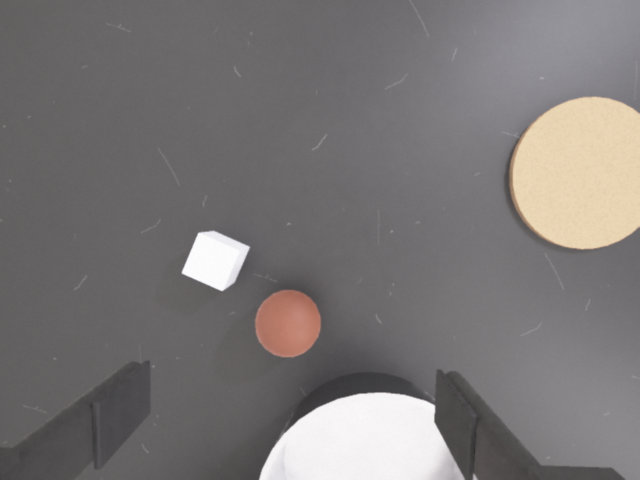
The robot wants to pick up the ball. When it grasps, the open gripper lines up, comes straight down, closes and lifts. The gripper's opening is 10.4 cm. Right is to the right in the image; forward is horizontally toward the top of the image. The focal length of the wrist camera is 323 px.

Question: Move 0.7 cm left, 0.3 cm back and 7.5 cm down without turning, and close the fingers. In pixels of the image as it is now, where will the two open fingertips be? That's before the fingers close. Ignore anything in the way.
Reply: [205, 325] and [379, 330]

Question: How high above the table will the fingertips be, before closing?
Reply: 2.0 cm

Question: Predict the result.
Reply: It's held firmly, and lifts cleanly.

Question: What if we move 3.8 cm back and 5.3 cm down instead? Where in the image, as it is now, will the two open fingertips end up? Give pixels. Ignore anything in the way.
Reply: [205, 403] and [399, 409]

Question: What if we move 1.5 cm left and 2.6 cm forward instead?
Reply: [107, 318] and [394, 326]

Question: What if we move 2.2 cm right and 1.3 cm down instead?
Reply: [220, 370] and [476, 377]
